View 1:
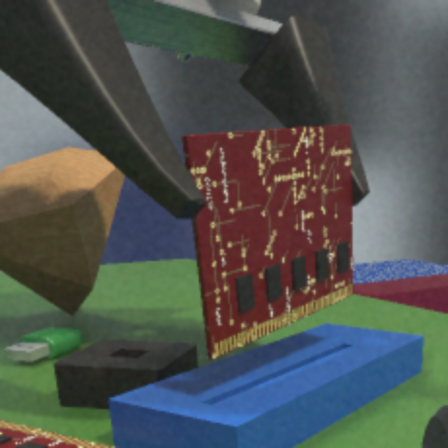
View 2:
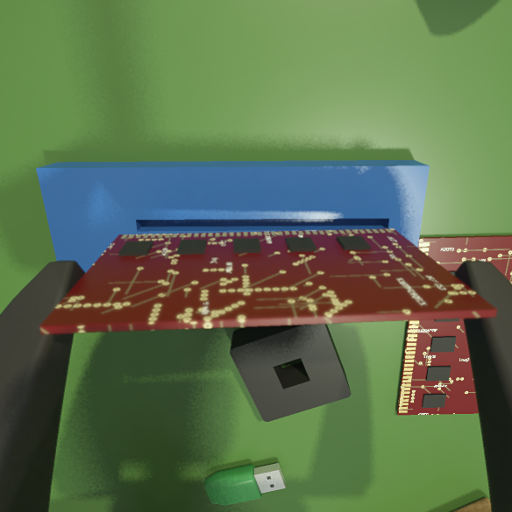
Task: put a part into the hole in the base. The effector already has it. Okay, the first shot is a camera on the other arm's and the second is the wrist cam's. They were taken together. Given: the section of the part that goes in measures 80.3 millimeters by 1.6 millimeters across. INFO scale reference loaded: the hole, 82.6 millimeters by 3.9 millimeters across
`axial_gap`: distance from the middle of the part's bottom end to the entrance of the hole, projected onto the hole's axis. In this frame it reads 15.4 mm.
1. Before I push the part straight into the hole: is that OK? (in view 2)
Not yet. Tilt the part's tail end 5° left, pivoting on its leading end. Move the part 1.4 mm down in the image. Then guide it straight in.
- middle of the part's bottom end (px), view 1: [291, 322]
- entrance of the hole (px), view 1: [287, 369]
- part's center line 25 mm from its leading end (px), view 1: [286, 240]
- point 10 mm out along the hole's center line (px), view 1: [286, 339]
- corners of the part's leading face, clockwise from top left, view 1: [212, 357], [347, 295], [351, 295], [217, 358]
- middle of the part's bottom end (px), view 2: [259, 234]
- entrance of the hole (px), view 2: [262, 224]
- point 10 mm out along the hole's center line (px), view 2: [262, 233]
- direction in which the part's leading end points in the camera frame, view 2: [-0.08, -0.40, 0.91]
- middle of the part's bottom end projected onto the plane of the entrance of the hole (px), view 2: [260, 220]
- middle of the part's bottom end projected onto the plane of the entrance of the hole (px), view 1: [291, 369]
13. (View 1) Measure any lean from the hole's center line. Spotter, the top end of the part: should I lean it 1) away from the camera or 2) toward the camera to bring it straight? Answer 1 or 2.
1
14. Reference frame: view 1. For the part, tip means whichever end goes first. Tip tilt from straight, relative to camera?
4° away from the camera.
